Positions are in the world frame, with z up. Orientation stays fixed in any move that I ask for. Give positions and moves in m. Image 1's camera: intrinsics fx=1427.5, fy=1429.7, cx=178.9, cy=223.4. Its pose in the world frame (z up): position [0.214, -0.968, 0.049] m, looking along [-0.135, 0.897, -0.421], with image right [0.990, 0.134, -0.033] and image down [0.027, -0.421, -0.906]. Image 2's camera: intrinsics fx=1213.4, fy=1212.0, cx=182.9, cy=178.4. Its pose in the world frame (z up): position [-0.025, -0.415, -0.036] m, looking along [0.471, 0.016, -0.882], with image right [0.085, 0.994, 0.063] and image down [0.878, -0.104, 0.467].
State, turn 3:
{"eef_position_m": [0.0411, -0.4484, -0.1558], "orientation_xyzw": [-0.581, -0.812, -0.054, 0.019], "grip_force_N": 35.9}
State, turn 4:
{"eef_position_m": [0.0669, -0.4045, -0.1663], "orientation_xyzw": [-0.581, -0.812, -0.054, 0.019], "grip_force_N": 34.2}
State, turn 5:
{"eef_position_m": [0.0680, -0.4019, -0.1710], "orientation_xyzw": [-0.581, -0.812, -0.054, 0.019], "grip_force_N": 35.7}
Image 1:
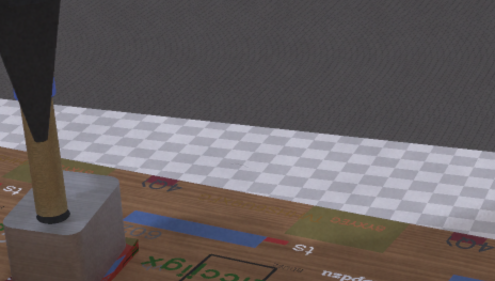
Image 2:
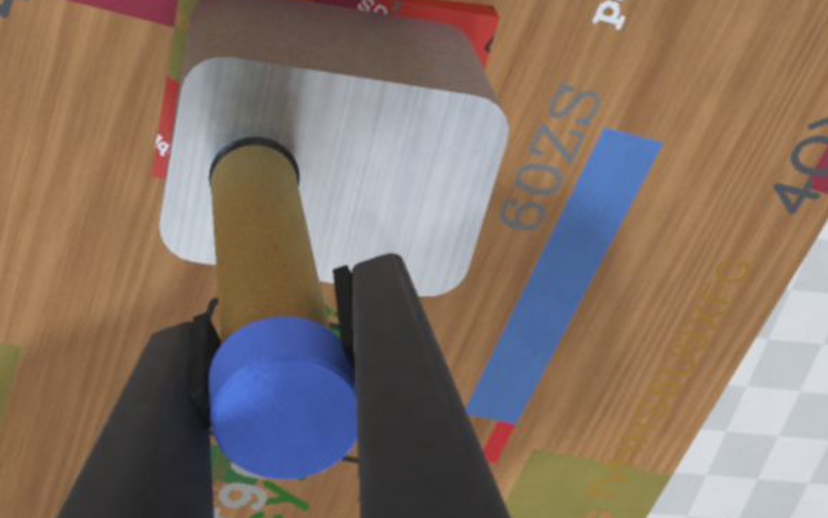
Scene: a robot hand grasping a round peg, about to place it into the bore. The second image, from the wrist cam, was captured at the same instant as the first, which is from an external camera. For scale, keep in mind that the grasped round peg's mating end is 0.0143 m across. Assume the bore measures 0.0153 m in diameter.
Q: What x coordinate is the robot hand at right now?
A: 0.0680 m
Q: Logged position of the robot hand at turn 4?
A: [0.0669, -0.4045, -0.1663]
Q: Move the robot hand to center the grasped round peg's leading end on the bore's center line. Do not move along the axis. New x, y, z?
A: [0.0683, -0.4018, -0.1710]
